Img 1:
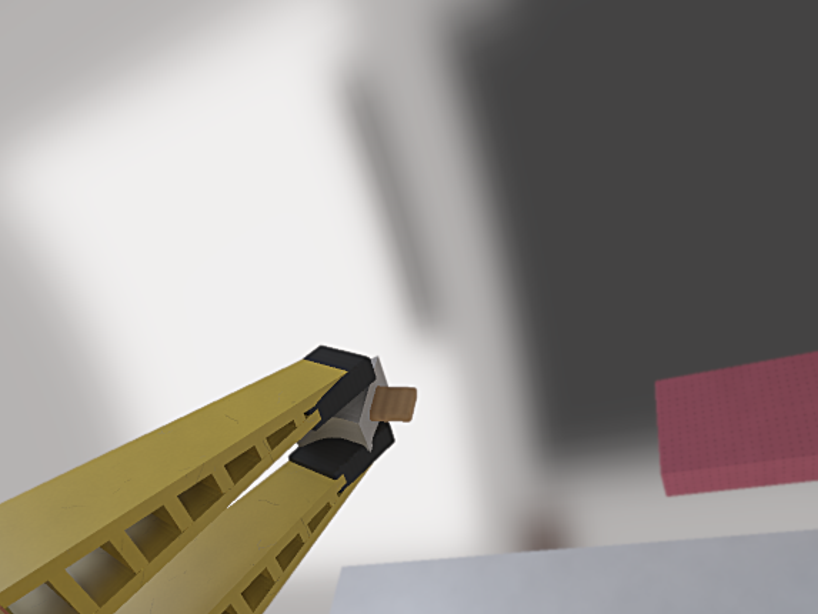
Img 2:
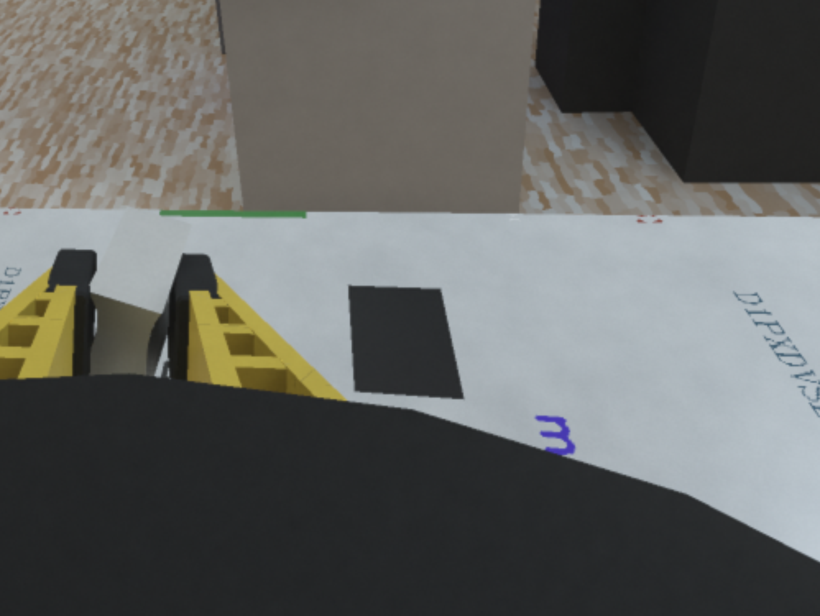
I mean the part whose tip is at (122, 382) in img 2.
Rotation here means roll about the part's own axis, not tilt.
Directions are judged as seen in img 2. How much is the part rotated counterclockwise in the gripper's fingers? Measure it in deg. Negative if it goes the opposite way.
-15
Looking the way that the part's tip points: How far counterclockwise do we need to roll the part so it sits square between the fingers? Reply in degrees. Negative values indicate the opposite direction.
15
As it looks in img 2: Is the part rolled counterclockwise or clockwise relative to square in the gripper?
Clockwise
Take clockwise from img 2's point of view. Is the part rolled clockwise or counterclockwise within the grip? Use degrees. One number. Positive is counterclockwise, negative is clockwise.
-15
